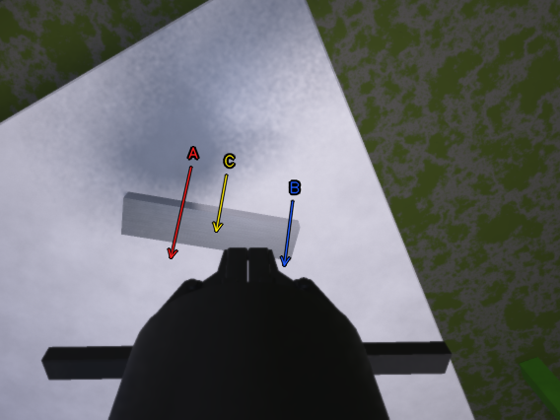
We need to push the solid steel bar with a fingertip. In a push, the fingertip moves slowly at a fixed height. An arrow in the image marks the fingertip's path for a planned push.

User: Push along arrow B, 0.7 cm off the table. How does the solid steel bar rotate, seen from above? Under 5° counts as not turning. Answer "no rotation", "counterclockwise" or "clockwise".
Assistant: clockwise
